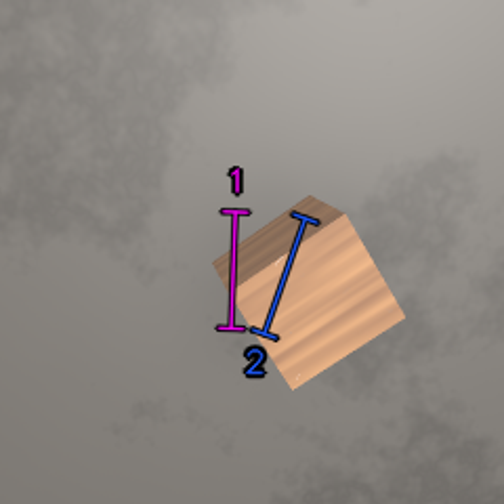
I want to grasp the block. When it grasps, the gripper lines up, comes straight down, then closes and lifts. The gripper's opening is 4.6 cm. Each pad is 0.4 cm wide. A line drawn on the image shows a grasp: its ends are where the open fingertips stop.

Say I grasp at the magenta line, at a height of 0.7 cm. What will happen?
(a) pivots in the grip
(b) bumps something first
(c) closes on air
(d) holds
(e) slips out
e
